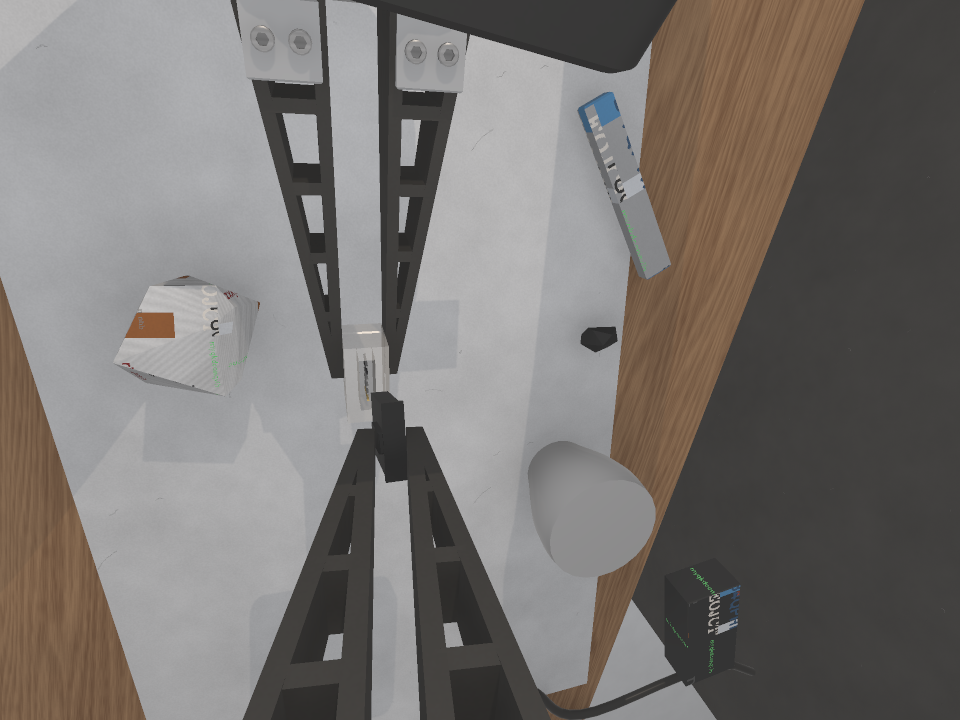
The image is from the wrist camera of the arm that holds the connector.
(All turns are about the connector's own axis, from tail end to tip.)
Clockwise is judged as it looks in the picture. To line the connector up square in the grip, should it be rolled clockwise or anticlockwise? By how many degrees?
3 deg clockwise
